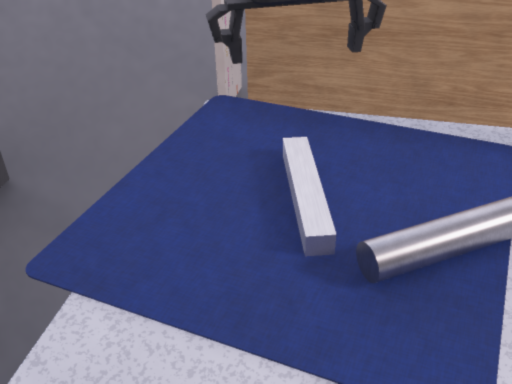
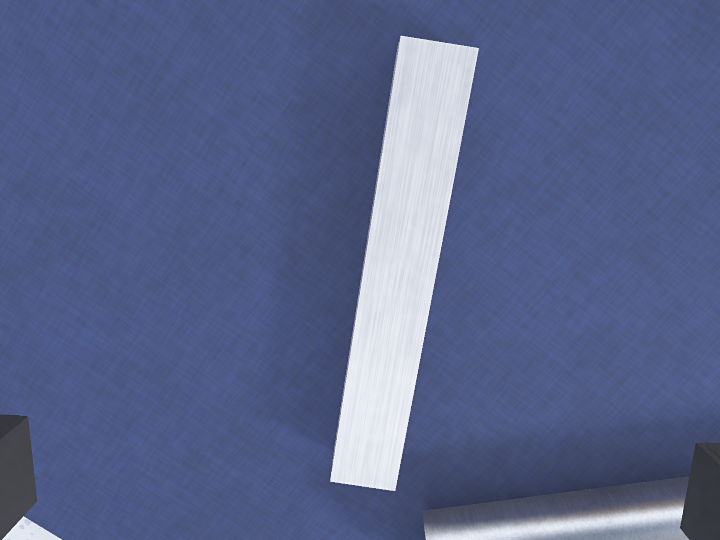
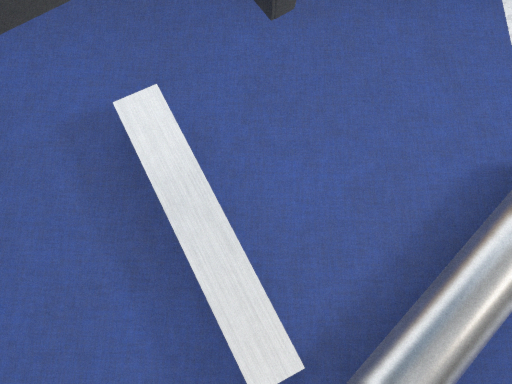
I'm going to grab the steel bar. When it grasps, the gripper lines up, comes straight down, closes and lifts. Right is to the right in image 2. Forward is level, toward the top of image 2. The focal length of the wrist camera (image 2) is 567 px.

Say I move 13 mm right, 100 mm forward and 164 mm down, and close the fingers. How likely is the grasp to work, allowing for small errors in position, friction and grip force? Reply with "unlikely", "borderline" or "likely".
unlikely

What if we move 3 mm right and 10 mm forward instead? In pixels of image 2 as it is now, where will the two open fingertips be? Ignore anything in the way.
(41, 403) and (711, 429)
